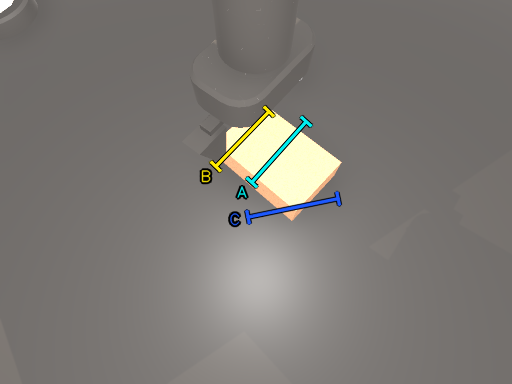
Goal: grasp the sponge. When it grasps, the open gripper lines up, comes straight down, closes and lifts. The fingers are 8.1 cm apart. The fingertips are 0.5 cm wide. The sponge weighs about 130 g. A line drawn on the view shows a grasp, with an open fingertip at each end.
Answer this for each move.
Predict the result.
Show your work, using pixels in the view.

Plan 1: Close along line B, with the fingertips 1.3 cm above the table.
Open fingertips: [215, 166] and [268, 111]
Way in: clear.
The fingers overlap it by 1.4 cm from their tips.
Width at the pads: 6.3 cm
Once gripped, the pads press on it head-on.
Weight: about 130 g
Center of mass: [276, 159], 4.0 cm horizontally from the middle of where it's gripped
The pads can hold that.
Answer: It's held firmly, and lifts cleanly.
